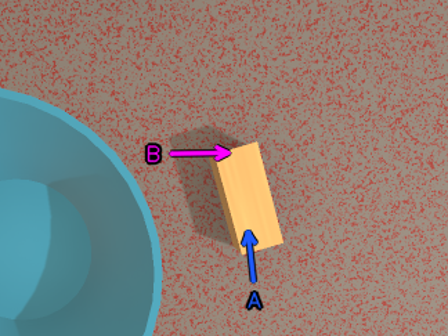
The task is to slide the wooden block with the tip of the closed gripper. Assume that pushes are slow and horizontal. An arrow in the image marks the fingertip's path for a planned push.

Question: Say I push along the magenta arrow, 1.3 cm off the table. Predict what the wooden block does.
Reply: It slides, and turns clockwise by about 25° (seen from above).

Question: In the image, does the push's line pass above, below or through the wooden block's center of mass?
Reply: Above it

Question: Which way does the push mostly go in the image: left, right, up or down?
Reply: right

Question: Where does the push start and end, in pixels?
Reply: From (171, 153) to (228, 152)
